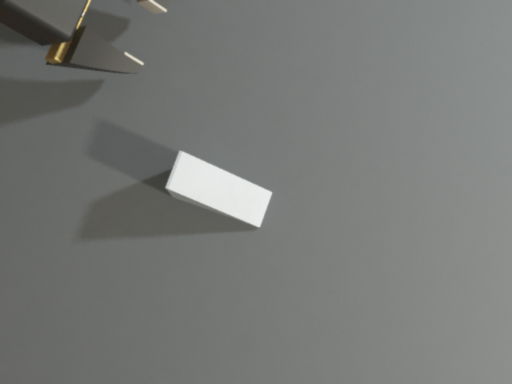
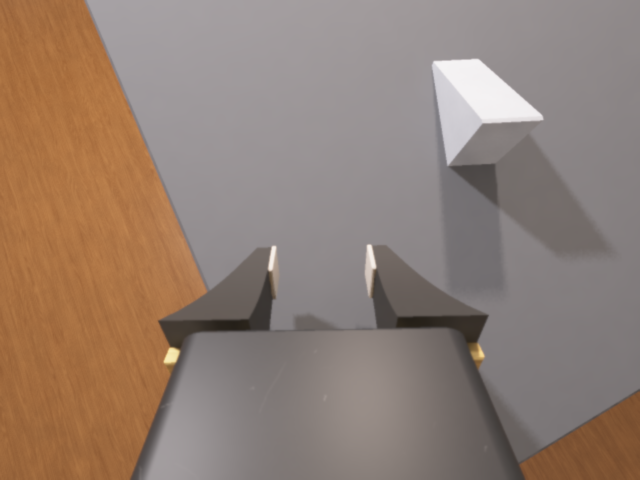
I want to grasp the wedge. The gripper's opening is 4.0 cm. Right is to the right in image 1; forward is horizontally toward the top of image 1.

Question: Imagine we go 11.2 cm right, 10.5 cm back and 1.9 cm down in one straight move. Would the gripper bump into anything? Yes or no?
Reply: Yes
